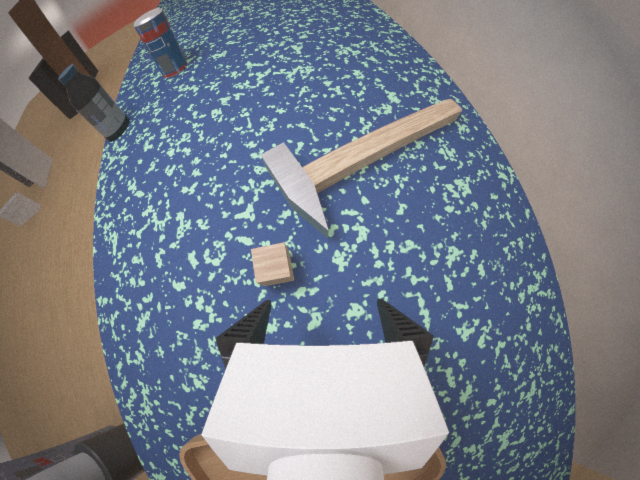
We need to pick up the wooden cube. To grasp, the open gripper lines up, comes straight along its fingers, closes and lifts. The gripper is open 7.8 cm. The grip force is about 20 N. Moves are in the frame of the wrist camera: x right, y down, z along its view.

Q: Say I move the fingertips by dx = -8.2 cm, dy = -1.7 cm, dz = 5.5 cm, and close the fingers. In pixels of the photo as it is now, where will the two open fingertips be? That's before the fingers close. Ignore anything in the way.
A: [202, 269] and [277, 270]

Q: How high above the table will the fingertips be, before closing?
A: 1.3 cm

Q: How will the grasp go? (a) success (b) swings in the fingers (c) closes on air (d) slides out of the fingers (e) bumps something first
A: e

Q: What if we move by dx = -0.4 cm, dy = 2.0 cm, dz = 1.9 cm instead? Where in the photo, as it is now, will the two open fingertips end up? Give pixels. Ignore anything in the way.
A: [271, 320] and [366, 319]

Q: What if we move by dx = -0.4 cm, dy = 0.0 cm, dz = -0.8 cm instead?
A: [264, 305] and [374, 304]

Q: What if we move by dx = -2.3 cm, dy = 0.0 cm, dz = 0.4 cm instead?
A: [243, 300] and [346, 300]

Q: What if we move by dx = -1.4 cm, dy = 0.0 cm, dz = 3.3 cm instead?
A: [262, 292] and [352, 292]

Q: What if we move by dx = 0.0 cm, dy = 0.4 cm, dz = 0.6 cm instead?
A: [272, 306] and [375, 305]

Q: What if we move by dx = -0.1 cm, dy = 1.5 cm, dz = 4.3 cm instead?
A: [279, 306] and [365, 305]

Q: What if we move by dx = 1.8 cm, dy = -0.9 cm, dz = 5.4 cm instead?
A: [300, 279] and [383, 278]

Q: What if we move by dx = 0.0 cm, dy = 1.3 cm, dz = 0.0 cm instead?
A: [271, 319] and [376, 318]
